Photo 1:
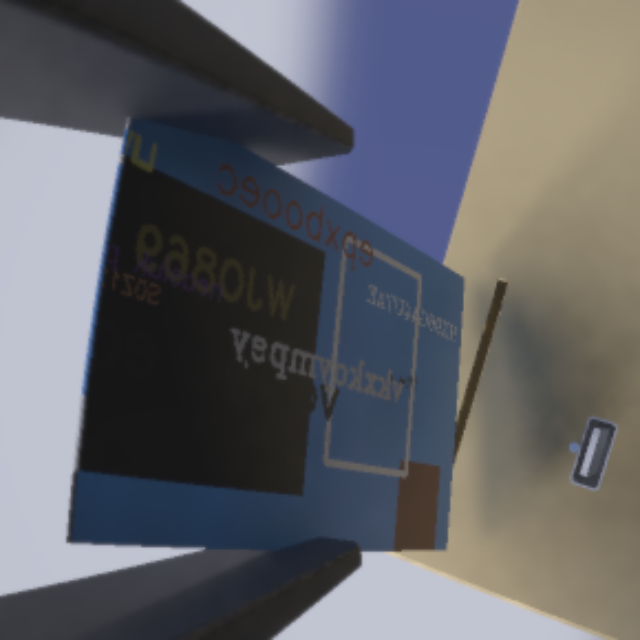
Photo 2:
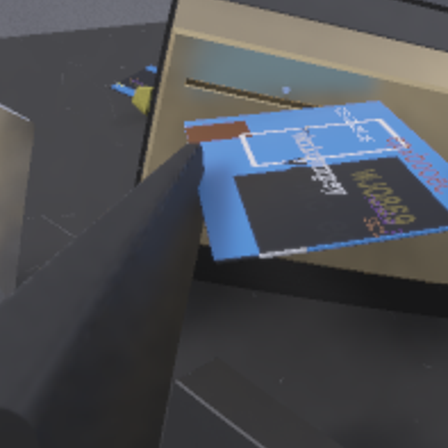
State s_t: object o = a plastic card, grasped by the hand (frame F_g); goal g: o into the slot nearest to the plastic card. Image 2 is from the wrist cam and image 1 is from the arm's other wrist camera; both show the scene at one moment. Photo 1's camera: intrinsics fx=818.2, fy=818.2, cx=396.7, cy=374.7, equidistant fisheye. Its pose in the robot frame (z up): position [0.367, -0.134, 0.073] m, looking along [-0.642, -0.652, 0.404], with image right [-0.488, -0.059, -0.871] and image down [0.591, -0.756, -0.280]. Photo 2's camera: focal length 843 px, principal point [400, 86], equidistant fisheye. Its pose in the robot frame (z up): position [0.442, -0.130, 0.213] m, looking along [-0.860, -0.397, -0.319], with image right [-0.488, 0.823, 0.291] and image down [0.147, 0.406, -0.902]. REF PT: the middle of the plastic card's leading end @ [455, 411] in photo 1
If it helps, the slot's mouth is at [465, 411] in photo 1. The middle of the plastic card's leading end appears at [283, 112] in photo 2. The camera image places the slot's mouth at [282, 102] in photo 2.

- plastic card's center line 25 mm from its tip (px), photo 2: [300, 139]
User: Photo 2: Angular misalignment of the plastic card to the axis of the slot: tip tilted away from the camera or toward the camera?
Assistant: away
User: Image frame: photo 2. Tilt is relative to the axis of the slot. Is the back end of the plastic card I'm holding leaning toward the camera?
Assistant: Yes.
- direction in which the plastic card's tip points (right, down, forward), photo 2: [-0.30, -0.24, 0.92]
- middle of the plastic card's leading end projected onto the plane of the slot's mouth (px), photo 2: [282, 103]
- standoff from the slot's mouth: 6 mm
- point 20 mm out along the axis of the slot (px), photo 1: [428, 409]
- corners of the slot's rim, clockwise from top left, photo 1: [498, 283], [506, 285], [431, 536], [423, 533]
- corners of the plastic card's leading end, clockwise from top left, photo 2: [189, 121], [374, 101], [374, 104], [189, 124]
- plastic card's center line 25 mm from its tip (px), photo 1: [386, 390]
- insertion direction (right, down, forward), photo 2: [-0.18, -0.38, 0.91]
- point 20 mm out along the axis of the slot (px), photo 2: [286, 133]
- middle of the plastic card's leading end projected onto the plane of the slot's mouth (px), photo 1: [465, 412]
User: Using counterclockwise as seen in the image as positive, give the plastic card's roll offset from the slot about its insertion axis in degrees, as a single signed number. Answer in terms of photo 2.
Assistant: 16.7
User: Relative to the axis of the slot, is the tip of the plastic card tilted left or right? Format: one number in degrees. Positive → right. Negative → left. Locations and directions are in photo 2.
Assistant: -7.6
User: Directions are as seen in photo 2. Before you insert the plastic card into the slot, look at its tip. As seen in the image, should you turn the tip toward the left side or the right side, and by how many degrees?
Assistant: The right side, 7.6 degrees
